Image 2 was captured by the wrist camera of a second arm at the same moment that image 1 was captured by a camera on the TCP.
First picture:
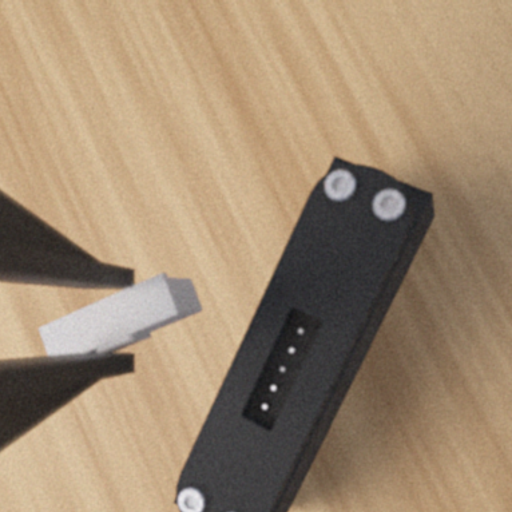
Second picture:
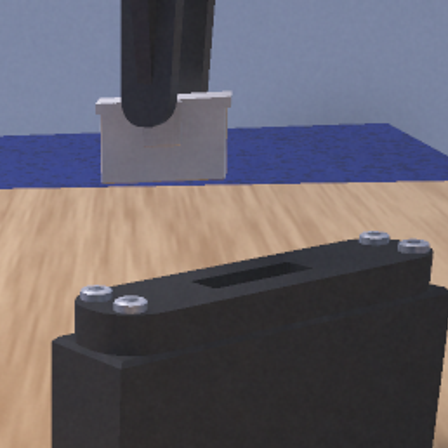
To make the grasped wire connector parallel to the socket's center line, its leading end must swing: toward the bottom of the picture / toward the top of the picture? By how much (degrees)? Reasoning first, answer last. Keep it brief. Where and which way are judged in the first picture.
Leading end at (142,317)
10 mm back along its center line: (119,319)
If it were straight, that would be at (120,317)
The difference has a component of 2.2 px toward the bottom of the picture
At about 5.64 px/mm, that's 2.2 / 5.64 = 0.4 mm
Its rear end leans asin(0.4 / 10) = 2° that way, so its leading end points toward the top of the picture
=> down, 2°
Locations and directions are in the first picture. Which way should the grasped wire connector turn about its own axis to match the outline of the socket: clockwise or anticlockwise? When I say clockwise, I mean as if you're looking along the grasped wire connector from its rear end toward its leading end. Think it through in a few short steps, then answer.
Across its leading end, its midline runs from (136,300) to (148,333)
Matched to the socket, that would run from (127,309) to (157,325)
So it's rolled about 44° clockwise
=> anticlockwise
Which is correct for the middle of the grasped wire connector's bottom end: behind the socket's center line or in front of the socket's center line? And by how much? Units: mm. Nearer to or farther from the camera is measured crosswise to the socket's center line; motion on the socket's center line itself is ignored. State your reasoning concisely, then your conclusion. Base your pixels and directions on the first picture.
The first picture: leading end at (142,317), socket at (280,369)
The second picture: leading end at (163,178), socket at (252,274)
Let g be the gap along the axis, d the offset away from the first picture's camera, and s the offset downward in the first picture
s ≈ -13.2 mm
In the first picture it looks 21.4 mm out along the axis: 0.22 g + 0.95 d + 0.2 s = 21.4
In the second picture it looks 18.6 mm out along the axis: 0.97 g + 0.06 d - 0.23 s = 18.6
Solving: g = 14.7 mm, d = 21.9 mm
=> behind, 21.9 mm
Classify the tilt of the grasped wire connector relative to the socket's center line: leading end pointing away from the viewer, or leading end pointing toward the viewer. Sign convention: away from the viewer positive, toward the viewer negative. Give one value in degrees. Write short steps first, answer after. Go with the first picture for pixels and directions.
If it were straight, the grasped wire connector would be seen about 23° from end-on
It's seen about 24° from end-on
Its rear end leans 24 - 23 = 1° away from the viewer, so its leading end points toward the viewer
=> -1
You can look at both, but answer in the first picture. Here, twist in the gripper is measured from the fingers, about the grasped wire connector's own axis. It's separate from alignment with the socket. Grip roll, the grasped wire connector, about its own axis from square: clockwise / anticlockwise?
anticlockwise
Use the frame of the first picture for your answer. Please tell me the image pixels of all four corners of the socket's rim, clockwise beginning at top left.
(291,306), (323,321), (270,432), (239,415)
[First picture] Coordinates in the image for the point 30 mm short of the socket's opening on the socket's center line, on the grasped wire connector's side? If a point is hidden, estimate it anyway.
(241,382)
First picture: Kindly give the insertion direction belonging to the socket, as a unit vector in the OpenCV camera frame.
[0.37, 0.00, 0.93]
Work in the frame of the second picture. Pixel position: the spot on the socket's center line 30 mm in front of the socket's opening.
(263,109)
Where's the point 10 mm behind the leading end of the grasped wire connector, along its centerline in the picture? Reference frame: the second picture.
(163,127)
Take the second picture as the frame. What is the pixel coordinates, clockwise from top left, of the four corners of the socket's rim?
(189,281), (287,261), (314,268), (215,288)
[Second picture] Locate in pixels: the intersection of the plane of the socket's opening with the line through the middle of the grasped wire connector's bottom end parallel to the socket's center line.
(160,251)
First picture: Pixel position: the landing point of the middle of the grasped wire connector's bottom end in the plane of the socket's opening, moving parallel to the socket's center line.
(169,317)
